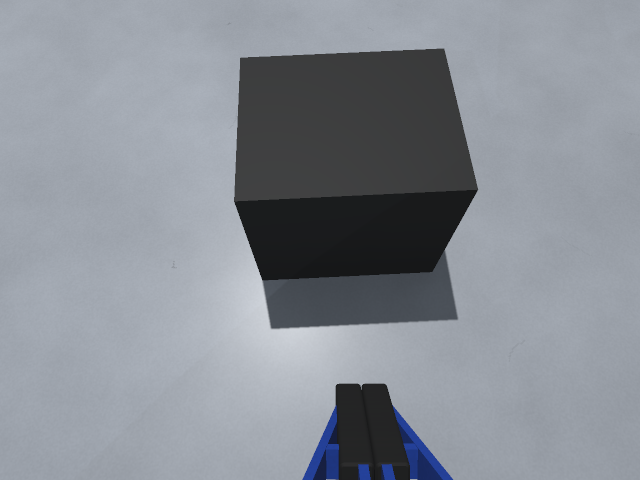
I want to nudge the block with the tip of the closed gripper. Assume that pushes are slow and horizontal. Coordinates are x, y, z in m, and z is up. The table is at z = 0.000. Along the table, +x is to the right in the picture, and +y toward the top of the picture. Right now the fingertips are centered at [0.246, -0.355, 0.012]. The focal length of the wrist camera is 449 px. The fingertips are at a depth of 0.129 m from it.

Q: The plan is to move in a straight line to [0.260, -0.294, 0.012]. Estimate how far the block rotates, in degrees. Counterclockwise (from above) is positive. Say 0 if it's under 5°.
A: 21

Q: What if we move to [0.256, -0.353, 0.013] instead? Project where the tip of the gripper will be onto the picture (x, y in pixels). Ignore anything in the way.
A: [397, 390]

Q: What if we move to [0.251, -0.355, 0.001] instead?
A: [376, 401]

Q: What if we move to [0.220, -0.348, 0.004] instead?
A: [276, 378]

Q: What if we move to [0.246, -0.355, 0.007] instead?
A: [360, 398]

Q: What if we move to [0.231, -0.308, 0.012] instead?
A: [310, 250]
